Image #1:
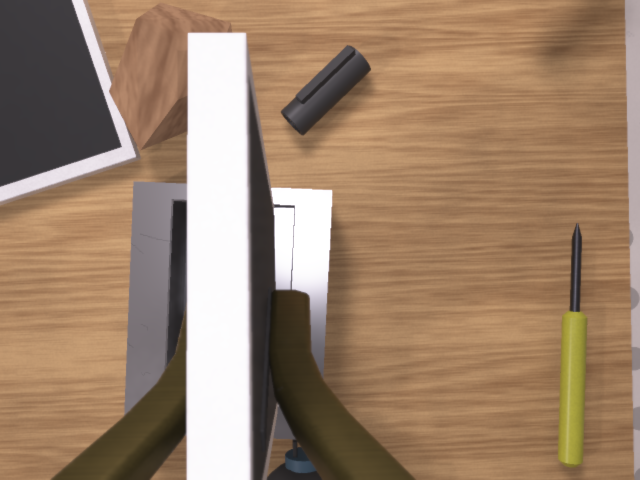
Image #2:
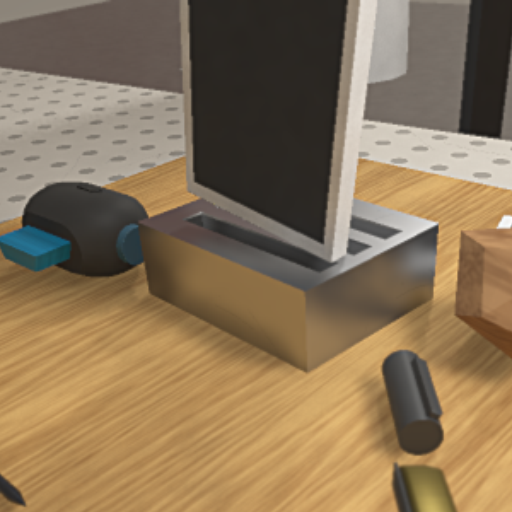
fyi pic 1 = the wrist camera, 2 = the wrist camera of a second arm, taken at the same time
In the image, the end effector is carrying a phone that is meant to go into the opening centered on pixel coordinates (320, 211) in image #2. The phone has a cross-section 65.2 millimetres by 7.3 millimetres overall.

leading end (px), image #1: [264, 307]
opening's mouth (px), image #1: [181, 301]
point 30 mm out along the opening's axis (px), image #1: [160, 314]
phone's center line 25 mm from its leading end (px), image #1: [260, 306]
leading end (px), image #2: [262, 221]
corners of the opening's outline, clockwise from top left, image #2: [249, 194], [264, 188], [401, 231], [385, 238]
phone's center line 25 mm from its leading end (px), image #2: [264, 148]
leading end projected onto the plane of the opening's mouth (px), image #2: [263, 235]
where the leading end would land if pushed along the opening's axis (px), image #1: [265, 305]

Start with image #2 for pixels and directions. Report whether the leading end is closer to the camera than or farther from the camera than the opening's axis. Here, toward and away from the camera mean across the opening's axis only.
closer

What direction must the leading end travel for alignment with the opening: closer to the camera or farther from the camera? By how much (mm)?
19 mm farther

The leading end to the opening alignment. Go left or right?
right

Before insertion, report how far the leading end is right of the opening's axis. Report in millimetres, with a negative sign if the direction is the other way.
-20

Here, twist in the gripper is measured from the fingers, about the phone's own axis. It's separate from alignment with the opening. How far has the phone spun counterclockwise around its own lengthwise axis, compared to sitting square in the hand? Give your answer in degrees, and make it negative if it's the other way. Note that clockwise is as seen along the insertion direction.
0

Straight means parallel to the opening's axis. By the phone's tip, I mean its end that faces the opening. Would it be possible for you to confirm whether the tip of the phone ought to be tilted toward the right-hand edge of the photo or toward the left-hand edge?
It ought to be tilted toward the right-hand edge.

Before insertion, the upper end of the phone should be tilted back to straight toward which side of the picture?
Left

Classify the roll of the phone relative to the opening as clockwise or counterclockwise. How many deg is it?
4° counterclockwise

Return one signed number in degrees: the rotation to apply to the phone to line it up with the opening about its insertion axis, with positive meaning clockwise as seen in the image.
4

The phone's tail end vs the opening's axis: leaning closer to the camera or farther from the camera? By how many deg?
6° closer

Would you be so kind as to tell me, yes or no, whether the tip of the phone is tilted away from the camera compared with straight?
Yes

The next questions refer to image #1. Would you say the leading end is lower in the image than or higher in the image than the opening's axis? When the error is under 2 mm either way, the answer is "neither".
neither

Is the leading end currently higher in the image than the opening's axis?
no
